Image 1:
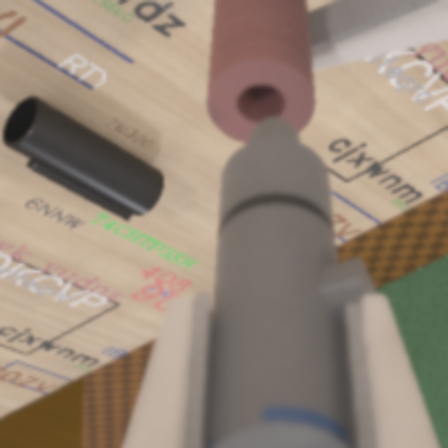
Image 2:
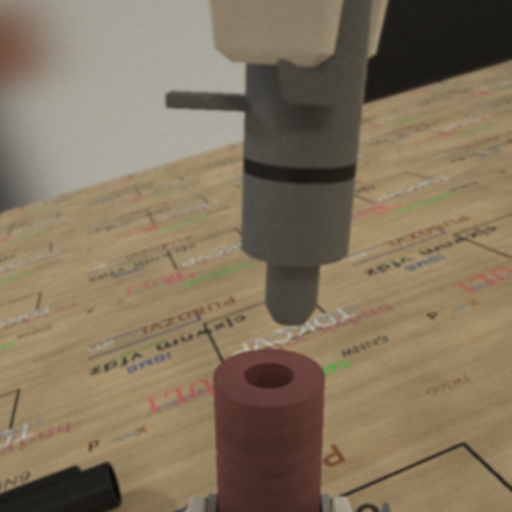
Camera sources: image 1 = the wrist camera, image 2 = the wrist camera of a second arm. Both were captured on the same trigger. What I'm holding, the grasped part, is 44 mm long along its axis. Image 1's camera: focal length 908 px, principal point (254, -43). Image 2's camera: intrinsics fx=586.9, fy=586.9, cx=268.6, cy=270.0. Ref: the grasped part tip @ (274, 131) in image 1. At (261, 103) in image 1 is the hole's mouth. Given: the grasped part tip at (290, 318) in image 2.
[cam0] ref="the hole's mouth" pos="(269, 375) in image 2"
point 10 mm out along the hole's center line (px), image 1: (261, 155)
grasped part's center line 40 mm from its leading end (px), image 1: (279, 432)
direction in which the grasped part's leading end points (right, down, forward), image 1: [0.01, -0.46, 0.89]
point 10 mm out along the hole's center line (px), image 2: (269, 305)
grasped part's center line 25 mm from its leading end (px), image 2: (303, 104)
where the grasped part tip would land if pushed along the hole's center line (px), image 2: (289, 386)
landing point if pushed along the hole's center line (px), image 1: (273, 83)
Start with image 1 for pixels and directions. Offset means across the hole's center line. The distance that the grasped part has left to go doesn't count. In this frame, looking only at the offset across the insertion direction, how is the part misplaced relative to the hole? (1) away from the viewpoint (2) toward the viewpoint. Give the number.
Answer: 2
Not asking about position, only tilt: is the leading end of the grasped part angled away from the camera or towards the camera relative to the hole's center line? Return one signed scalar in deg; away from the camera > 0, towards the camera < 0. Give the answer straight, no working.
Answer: 3
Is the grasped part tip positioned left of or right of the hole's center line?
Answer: right
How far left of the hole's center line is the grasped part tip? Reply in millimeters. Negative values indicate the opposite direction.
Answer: -2
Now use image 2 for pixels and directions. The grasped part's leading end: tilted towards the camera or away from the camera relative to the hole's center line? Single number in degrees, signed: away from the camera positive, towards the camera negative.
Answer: 1
